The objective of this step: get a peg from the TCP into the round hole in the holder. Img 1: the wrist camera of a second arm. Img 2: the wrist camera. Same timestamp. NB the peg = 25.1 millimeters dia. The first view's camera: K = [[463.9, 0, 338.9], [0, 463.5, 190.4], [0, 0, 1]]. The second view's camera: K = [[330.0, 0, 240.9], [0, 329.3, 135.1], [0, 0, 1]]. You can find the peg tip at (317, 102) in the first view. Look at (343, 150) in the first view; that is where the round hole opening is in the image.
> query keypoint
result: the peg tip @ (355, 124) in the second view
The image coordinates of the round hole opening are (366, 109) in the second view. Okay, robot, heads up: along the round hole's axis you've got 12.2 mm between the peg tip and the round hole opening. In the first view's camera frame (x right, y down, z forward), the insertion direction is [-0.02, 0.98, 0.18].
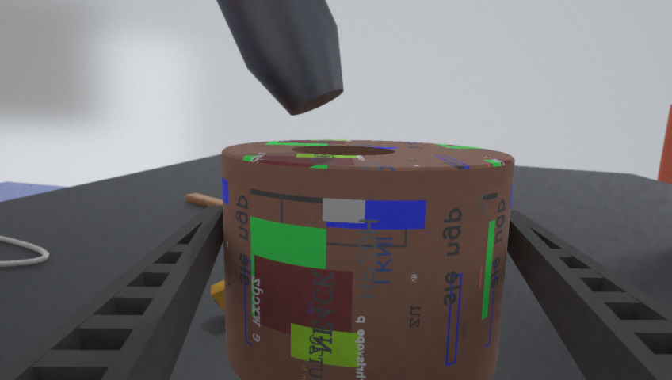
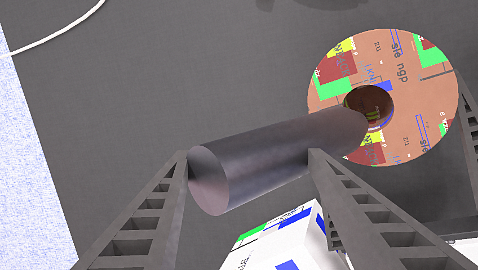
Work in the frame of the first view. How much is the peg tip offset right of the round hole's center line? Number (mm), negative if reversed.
-7

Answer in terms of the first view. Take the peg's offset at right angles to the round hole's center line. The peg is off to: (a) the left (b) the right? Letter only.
a

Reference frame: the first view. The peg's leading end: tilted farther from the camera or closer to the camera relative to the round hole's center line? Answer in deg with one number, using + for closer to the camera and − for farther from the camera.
+10

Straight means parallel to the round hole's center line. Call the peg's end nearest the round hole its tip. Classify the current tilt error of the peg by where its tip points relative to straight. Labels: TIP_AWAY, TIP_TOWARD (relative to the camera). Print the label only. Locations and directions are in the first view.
TIP_TOWARD

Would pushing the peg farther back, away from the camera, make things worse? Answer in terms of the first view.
No

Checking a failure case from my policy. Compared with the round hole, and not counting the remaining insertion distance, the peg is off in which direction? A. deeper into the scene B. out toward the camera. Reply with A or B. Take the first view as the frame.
B
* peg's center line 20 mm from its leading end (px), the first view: (284, 30)
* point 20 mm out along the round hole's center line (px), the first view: (344, 73)
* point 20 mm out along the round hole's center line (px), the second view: (366, 117)
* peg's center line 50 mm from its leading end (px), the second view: (296, 146)
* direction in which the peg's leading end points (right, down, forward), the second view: [0.74, -0.21, 0.64]
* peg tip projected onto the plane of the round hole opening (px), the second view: (356, 119)
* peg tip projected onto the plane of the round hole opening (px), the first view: (316, 150)
